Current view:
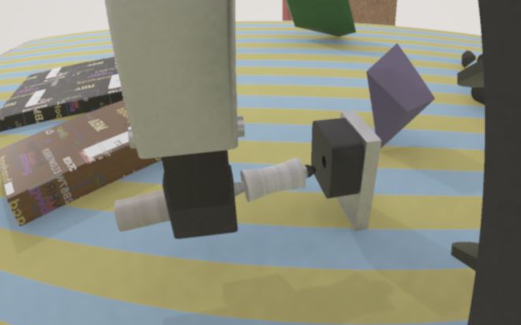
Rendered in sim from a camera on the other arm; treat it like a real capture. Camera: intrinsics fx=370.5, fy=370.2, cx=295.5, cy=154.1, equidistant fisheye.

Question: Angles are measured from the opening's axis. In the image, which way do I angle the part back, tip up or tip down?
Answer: Tip down
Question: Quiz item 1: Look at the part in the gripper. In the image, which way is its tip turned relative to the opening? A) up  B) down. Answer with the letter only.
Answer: A
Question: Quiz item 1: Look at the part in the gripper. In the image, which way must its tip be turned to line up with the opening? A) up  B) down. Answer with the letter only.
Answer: B
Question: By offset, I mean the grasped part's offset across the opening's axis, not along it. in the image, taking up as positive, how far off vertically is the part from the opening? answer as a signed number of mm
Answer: -2.1 mm
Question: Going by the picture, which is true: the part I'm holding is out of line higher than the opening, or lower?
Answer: lower
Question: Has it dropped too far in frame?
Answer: Yes
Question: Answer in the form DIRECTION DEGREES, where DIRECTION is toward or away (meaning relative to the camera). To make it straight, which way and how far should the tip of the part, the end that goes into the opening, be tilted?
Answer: toward 5
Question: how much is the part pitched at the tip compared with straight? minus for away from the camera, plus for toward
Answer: -5°
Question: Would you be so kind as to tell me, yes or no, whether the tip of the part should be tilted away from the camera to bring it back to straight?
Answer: No
